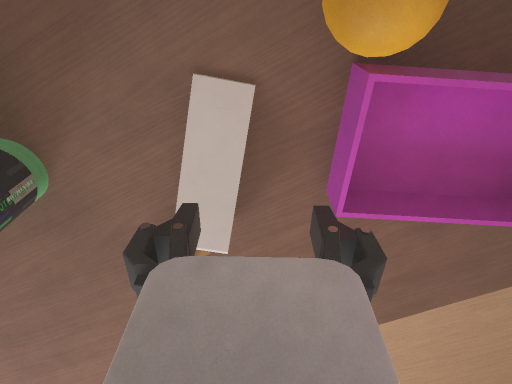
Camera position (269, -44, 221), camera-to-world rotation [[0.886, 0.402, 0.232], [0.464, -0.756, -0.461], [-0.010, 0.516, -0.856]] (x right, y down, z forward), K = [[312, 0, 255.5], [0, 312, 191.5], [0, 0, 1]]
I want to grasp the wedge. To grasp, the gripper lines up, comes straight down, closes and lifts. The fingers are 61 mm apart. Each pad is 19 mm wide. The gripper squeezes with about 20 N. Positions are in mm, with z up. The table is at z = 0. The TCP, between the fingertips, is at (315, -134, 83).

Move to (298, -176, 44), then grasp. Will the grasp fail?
Yes.

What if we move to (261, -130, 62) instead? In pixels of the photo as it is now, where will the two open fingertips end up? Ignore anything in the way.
(118, 154) and (228, 156)

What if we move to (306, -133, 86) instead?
(184, 214) and (299, 216)

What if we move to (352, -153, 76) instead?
(244, 256) and (342, 258)

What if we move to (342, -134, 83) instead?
(244, 236) and (352, 238)
